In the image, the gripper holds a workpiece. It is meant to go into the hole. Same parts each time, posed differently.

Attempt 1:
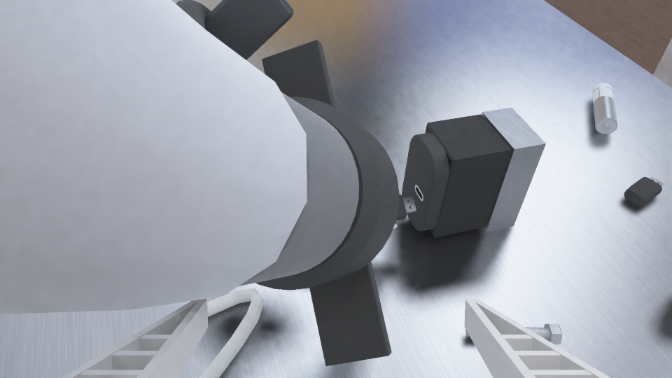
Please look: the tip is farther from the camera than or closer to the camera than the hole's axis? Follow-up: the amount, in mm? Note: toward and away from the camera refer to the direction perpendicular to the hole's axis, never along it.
closer, 0.6 mm
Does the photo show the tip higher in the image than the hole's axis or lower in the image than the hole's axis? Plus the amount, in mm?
lower, 5.4 mm
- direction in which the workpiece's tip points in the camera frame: [0.95, -0.16, 0.28]

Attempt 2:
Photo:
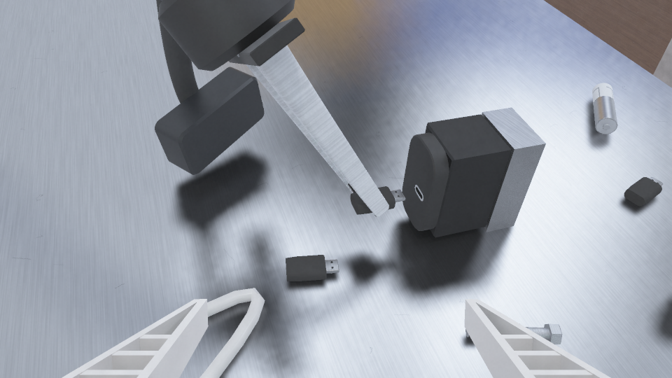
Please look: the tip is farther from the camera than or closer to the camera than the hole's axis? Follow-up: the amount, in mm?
farther, 1.6 mm
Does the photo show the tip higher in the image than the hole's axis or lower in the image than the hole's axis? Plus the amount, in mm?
higher, 0.7 mm
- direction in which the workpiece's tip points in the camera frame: [0.95, -0.18, 0.24]

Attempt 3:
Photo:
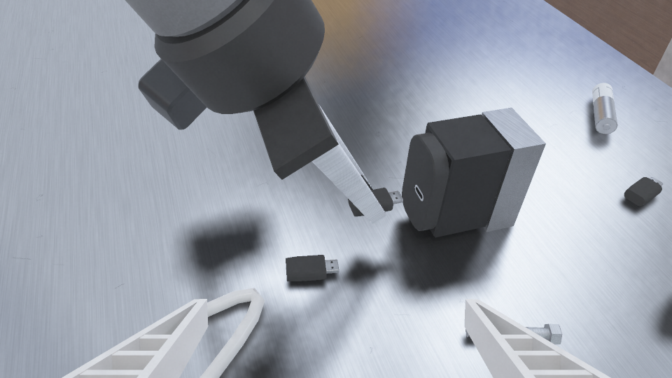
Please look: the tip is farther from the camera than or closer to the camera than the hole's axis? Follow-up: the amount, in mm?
0.0 mm
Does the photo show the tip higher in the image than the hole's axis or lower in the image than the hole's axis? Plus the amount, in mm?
0.0 mm
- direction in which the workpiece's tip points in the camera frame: [0.95, -0.18, 0.24]
